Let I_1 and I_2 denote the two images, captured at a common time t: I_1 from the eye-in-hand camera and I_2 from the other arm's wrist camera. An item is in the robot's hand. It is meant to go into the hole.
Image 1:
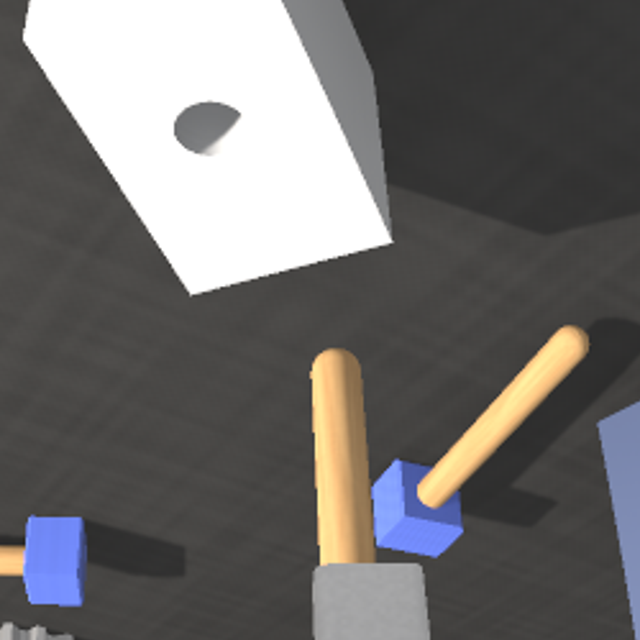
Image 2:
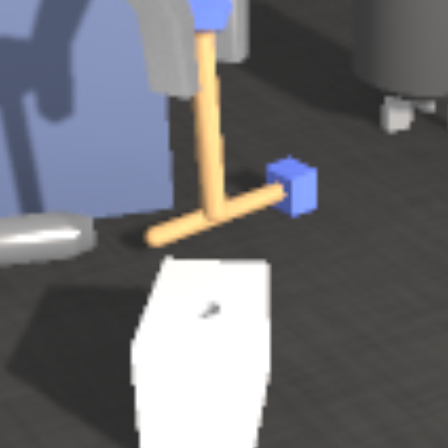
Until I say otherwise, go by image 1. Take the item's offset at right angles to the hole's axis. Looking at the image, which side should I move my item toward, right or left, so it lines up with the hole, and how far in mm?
Left, 12 mm
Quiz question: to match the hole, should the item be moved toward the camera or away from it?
Toward it
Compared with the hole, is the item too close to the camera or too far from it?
Too far
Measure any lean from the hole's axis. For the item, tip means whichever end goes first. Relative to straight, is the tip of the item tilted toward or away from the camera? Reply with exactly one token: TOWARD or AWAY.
AWAY
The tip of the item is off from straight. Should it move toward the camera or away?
toward
